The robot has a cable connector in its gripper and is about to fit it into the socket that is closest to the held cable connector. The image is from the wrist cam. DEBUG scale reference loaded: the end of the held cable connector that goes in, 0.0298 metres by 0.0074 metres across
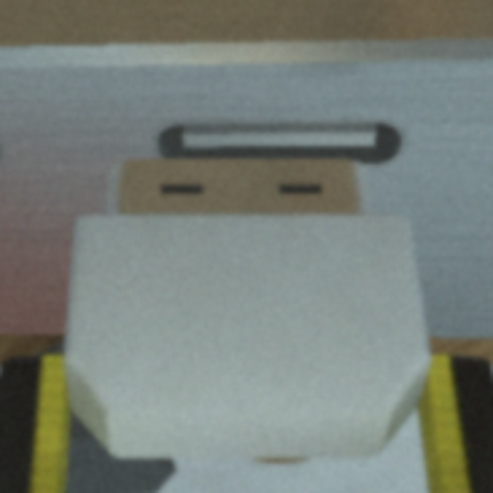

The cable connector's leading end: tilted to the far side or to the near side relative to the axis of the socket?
Far side

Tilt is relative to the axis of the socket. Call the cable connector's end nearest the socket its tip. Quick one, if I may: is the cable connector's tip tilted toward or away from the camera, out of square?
Away

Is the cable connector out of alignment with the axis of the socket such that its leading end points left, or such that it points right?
Left

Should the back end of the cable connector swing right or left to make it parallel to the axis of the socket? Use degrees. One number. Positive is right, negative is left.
-4

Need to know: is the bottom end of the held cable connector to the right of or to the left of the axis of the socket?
Left

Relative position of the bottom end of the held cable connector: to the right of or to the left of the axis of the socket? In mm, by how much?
4.6 mm left

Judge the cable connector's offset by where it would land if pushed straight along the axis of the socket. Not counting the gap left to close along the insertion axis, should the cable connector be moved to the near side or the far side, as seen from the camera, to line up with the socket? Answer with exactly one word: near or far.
far

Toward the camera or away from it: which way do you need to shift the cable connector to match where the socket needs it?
Away

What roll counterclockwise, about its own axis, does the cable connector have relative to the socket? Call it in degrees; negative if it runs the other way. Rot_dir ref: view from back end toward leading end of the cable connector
-4

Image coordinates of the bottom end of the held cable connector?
(238, 181)

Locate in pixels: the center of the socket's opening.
(278, 144)

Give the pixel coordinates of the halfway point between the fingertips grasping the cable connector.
(244, 371)

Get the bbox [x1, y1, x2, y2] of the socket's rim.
[157, 122, 400, 165]

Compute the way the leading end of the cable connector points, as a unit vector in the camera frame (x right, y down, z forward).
[0.00, -0.84, 0.55]

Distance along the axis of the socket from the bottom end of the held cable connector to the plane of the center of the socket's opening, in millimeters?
11.3 mm

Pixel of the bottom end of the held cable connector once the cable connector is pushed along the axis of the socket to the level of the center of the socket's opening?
(242, 107)

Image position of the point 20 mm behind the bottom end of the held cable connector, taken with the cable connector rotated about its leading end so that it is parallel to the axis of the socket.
(231, 328)

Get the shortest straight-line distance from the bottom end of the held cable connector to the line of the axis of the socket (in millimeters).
7.9
